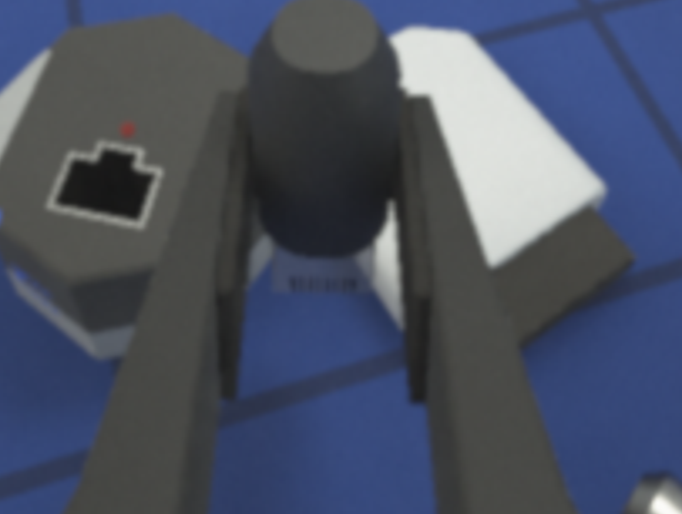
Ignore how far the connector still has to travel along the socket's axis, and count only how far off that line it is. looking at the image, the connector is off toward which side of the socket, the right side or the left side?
the right side

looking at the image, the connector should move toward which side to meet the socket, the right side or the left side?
the left side

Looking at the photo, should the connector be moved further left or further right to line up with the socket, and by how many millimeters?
Further left, 25 mm

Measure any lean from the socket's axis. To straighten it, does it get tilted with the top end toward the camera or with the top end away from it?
Top toward

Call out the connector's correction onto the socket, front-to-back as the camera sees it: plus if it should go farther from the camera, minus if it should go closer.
+17 mm

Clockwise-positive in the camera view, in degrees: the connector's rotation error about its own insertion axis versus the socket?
-11°

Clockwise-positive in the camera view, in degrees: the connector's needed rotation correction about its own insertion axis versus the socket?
11°

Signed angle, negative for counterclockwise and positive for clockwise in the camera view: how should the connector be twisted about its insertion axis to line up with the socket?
11°
